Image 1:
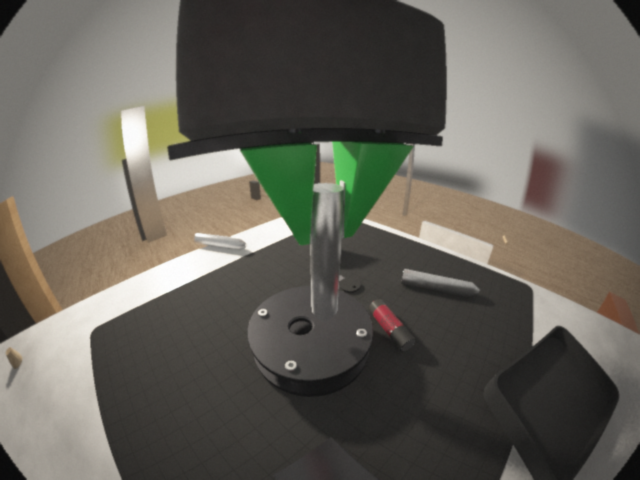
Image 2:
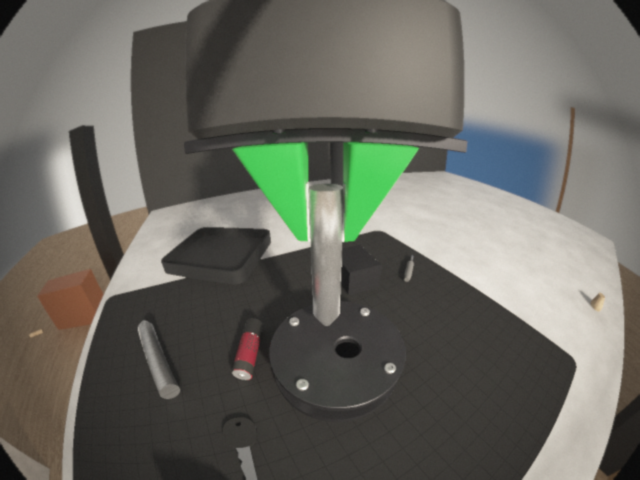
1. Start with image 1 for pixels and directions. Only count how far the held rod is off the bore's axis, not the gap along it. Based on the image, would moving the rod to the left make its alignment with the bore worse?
No
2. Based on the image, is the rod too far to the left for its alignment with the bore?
No
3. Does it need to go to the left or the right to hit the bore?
left
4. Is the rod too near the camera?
Yes
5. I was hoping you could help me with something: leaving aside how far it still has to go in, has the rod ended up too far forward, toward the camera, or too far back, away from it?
forward
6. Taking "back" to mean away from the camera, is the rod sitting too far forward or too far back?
too far forward
